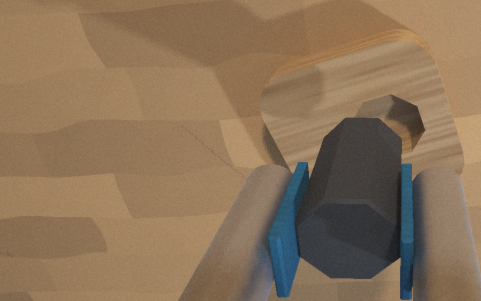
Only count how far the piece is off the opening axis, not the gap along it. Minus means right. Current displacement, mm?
6.2 mm

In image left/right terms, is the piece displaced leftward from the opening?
Yes

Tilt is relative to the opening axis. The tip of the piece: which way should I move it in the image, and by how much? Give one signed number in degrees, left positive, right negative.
1.7°

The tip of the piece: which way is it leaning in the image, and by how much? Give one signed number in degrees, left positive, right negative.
-1.7°

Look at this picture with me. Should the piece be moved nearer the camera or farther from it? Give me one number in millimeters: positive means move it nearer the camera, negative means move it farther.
-1.0 mm
